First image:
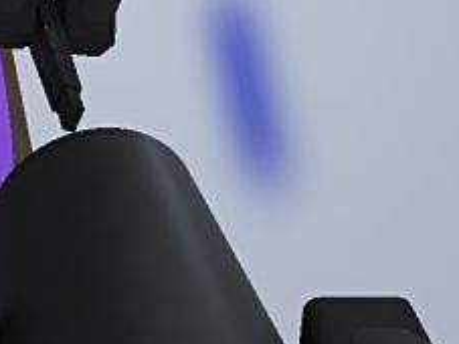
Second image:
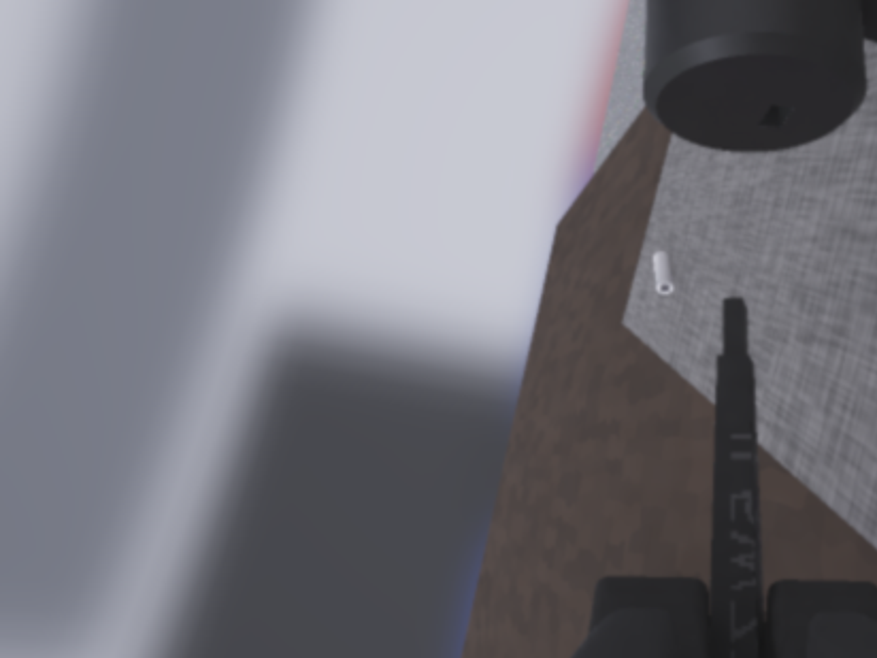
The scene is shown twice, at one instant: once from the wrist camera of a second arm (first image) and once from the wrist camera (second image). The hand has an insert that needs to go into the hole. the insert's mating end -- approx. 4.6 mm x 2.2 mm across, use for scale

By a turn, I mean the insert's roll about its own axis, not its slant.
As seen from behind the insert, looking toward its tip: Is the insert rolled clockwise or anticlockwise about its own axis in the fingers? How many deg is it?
12° anticlockwise
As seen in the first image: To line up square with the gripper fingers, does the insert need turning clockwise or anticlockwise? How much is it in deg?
12° anticlockwise
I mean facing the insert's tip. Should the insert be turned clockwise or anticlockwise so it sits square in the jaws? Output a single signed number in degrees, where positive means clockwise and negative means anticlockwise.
-12
